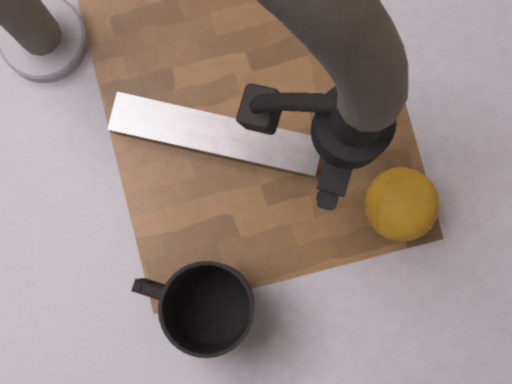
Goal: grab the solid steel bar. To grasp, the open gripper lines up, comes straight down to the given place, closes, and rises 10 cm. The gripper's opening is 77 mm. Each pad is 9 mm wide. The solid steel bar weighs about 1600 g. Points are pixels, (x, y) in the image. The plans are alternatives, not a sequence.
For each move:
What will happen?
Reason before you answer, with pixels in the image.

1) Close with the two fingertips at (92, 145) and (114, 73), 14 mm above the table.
Way in: clear.
Between the pads: nothing. They close 6 mm to the side of it.
Answer: The fingers miss it, and close on air.

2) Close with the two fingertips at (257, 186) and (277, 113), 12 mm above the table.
Way in: clear.
The fingers overlap it by 13 mm from their tips.
Width at the pads: 38 mm
Once gripped, the pads press on it head-on.
Weight: about 1600 g
Center of mass: (216, 135), 54 mm horizontally from the middle of where it's gripped
That's more twist than the pads can resist.
Answer: It swings in the fingers, since they grip too far from its center of mass.
